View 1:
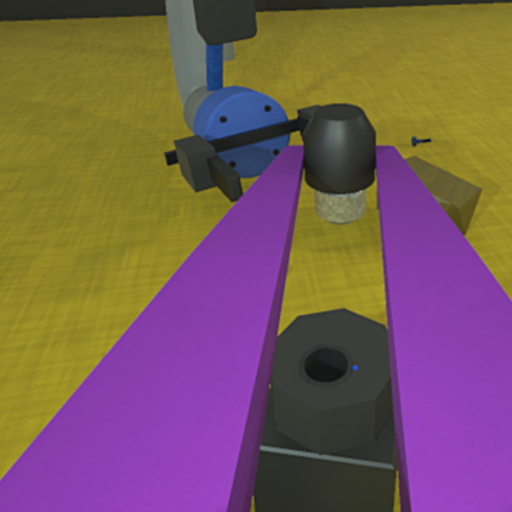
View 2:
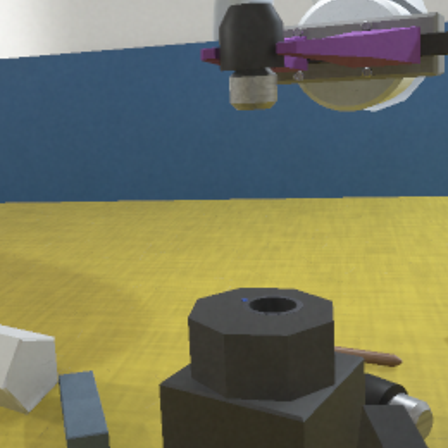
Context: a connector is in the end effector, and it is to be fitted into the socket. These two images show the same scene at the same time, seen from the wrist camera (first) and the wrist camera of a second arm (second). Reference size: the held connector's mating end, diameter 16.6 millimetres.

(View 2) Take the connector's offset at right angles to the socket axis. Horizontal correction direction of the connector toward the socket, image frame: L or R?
R
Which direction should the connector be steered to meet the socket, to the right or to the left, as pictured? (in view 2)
It should be steered to the right.
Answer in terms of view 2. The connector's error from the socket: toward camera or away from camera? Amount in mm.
Away from camera, 7.3 mm.
